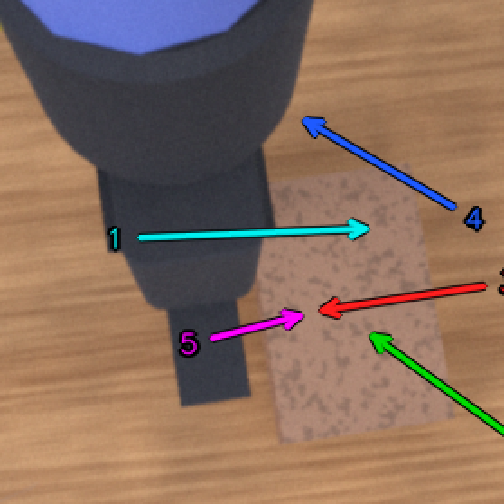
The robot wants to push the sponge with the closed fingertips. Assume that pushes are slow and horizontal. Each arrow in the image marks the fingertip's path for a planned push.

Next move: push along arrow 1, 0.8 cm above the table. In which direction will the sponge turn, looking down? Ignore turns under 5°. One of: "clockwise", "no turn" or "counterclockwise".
clockwise

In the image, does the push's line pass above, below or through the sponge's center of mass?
Above it

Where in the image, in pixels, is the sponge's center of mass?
[342, 307]

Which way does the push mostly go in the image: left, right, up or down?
right
